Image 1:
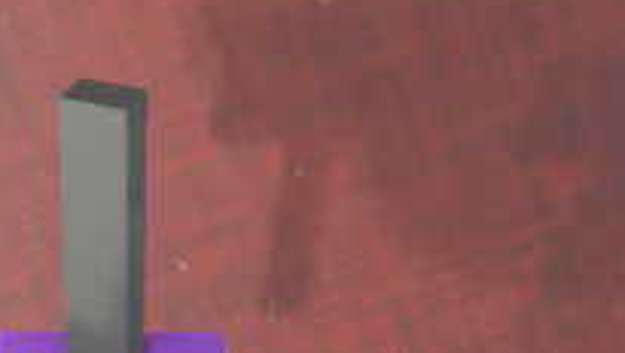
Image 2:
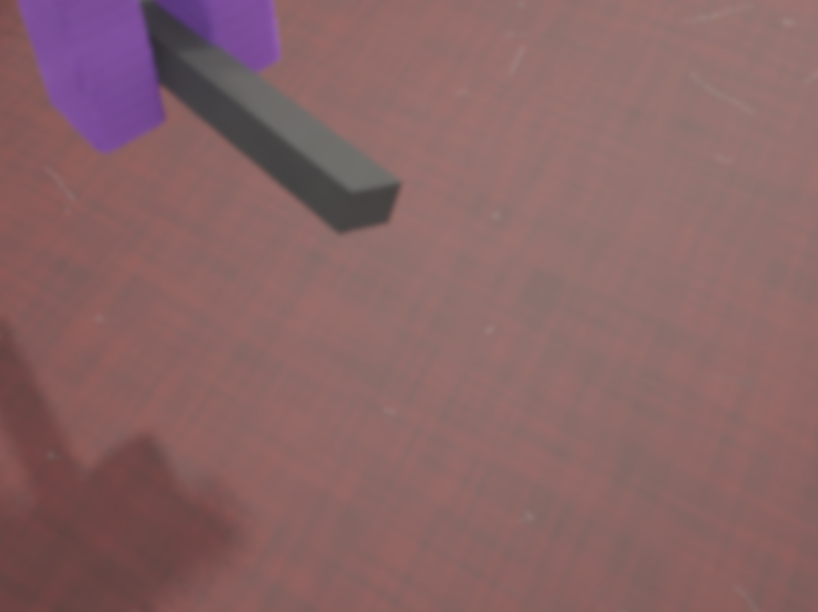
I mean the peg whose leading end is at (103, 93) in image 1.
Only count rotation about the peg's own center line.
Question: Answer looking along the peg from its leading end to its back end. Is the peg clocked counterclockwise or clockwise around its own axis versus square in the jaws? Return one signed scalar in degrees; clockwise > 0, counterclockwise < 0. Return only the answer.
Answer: 24

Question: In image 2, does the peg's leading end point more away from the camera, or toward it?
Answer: Toward
